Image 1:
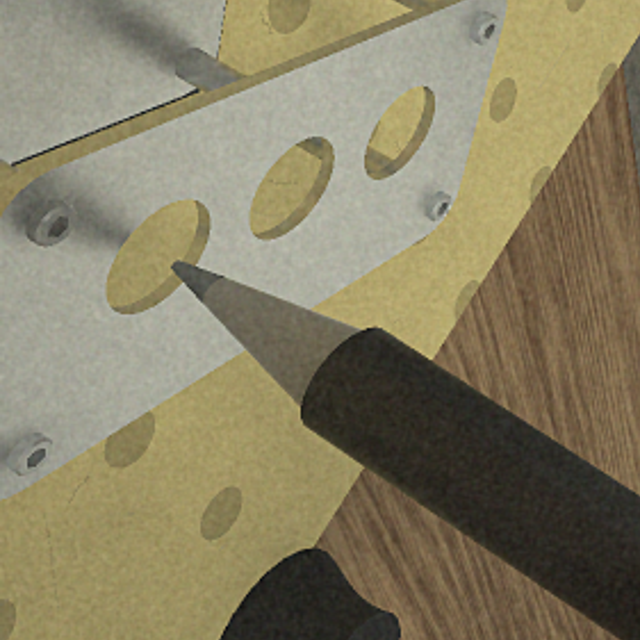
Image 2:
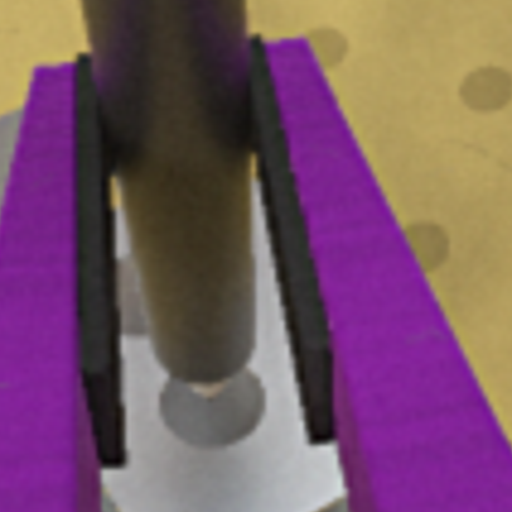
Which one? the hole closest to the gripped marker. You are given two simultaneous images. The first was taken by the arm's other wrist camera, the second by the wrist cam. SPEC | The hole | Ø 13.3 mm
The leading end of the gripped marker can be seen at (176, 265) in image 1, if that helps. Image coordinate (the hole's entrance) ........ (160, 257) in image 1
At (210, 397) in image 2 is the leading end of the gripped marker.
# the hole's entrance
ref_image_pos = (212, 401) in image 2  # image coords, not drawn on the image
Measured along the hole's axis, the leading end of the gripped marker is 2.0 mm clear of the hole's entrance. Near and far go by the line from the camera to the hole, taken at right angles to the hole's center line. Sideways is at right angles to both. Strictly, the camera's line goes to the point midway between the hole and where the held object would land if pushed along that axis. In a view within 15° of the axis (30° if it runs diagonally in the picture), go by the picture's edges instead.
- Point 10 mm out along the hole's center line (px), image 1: (240, 305)
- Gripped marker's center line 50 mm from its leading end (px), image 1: (571, 527)
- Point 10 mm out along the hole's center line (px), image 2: (208, 370)
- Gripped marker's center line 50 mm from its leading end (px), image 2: (192, 242)
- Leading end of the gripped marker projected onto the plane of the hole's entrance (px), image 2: (211, 403)
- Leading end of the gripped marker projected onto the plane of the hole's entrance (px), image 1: (159, 255)
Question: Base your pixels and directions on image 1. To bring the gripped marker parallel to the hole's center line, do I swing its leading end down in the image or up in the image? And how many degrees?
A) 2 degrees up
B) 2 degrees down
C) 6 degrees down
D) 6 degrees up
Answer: B
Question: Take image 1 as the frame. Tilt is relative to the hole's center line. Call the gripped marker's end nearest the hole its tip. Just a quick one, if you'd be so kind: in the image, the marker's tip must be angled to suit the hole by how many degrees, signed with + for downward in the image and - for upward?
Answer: +2°
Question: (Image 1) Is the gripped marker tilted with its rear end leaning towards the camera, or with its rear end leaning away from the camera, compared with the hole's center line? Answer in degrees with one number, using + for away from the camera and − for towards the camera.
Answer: -5
